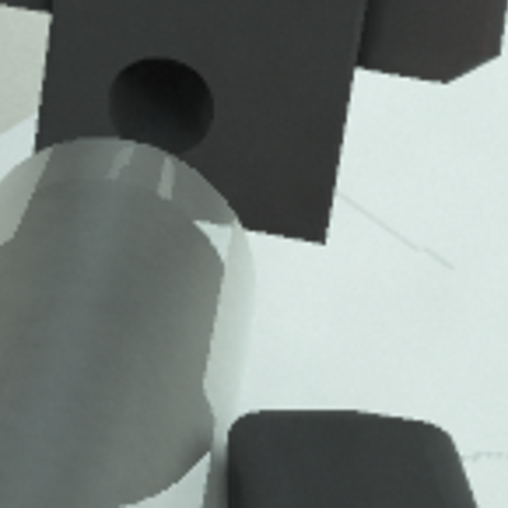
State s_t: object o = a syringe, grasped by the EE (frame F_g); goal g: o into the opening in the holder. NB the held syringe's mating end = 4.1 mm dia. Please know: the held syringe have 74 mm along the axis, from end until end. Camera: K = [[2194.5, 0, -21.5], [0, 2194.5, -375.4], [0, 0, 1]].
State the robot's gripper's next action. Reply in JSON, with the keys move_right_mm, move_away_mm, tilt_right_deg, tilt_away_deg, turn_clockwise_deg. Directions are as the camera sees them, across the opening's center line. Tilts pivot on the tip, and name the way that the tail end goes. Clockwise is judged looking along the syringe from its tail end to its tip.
{"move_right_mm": 0.2, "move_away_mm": -1.9, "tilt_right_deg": 2, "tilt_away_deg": 8, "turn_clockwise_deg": 0}
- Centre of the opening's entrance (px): [160, 106]
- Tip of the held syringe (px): [142, 173]
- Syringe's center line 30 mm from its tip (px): [58, 441]
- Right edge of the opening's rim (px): [213, 119]
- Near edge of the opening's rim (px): [171, 58]
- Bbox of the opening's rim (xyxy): [107, 57, 214, 155]
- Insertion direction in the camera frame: [0.18, -0.23, 0.96]
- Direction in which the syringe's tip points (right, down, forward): [0.18, -0.09, 0.98]
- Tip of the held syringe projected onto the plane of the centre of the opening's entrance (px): [150, 137]
